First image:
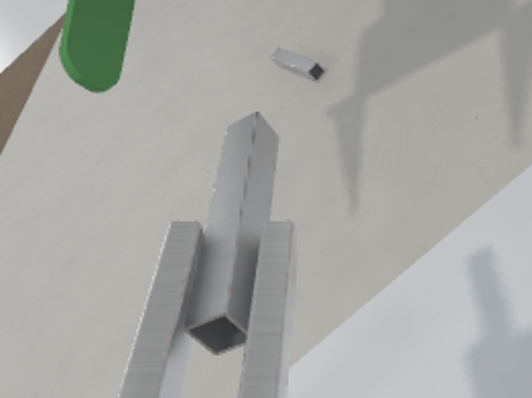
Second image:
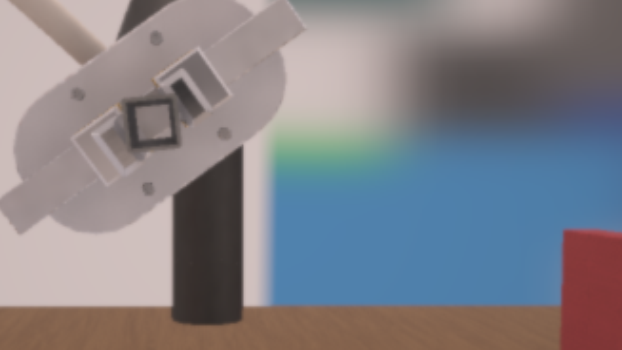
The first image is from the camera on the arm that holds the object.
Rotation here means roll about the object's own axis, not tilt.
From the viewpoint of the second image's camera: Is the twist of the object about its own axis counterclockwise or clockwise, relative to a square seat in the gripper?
Clockwise
